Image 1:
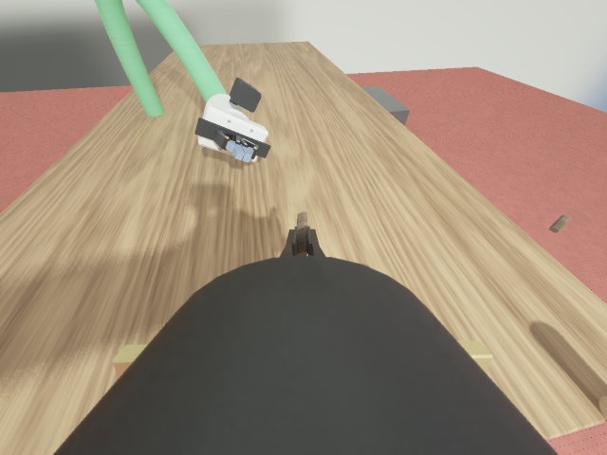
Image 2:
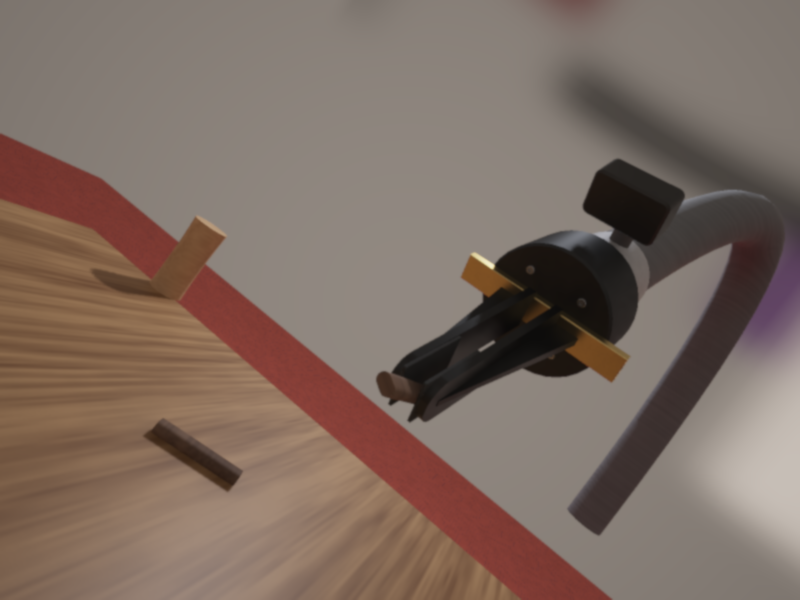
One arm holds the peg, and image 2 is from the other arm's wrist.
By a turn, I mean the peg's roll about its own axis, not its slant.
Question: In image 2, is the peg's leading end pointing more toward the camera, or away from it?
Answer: Toward
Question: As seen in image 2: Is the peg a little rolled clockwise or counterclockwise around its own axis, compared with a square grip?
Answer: Clockwise
